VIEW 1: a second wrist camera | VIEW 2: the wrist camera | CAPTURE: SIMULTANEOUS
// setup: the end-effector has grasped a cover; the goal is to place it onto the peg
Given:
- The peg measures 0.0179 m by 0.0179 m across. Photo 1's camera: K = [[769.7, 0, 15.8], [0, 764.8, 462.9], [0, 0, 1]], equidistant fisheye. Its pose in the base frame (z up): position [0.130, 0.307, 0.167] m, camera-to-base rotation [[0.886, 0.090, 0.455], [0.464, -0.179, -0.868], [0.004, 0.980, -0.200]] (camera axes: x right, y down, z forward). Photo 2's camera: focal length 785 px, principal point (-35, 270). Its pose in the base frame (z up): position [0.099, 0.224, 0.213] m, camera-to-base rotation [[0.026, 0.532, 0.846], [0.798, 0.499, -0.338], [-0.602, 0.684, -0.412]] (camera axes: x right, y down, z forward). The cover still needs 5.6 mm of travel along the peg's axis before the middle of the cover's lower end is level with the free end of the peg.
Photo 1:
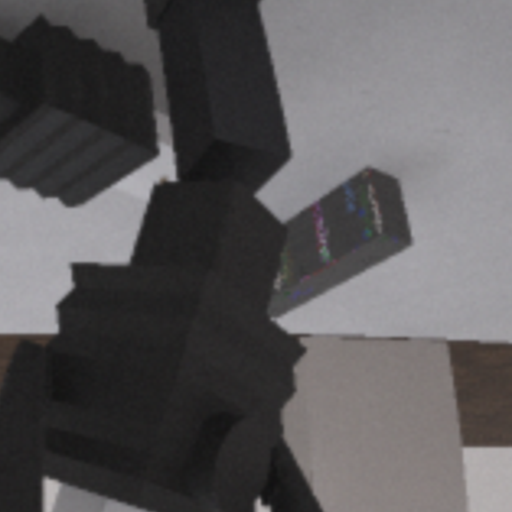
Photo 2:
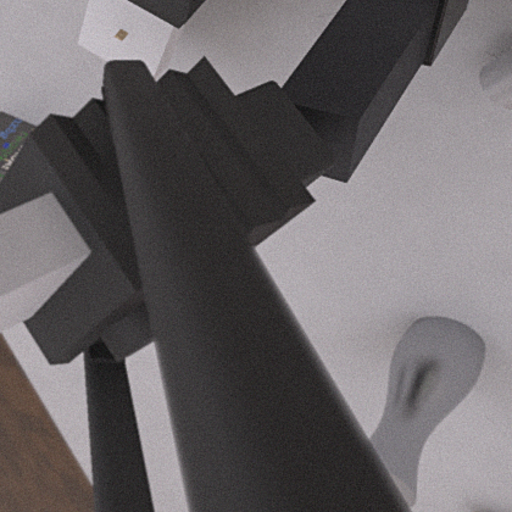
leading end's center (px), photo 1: (222, 206)
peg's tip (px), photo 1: (234, 170)
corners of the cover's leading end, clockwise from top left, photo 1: (150, 182), (239, 178), (291, 231), (207, 228)
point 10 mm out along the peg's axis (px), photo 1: (240, 211)
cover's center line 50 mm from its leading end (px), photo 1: (154, 430)
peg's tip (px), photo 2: (310, 141)
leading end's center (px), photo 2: (273, 148)
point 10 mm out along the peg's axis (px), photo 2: (290, 170)
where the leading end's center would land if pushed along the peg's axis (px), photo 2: (284, 132)
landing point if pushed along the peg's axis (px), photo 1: (219, 184)
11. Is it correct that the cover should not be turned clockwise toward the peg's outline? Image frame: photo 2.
Yes
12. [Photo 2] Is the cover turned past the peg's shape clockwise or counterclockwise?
clockwise
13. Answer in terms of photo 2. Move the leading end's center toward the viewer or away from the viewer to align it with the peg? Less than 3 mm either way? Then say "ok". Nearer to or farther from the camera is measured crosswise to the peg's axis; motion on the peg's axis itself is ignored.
ok
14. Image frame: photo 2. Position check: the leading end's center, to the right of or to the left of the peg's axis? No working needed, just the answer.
left
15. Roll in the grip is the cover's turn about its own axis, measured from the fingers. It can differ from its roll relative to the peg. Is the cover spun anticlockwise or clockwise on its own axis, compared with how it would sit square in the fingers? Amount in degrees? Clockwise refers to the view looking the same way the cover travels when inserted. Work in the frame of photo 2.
clockwise, 30.4 deg
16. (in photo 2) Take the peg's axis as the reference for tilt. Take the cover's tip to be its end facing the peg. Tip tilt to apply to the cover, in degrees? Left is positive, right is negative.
+19.6°
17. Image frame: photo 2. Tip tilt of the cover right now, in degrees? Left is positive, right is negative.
-19.6°
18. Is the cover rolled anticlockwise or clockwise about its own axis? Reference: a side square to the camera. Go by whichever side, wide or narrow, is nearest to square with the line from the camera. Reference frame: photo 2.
anticlockwise
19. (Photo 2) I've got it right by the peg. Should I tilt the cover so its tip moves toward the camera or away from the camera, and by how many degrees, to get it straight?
Tip toward the camera, 9.4°
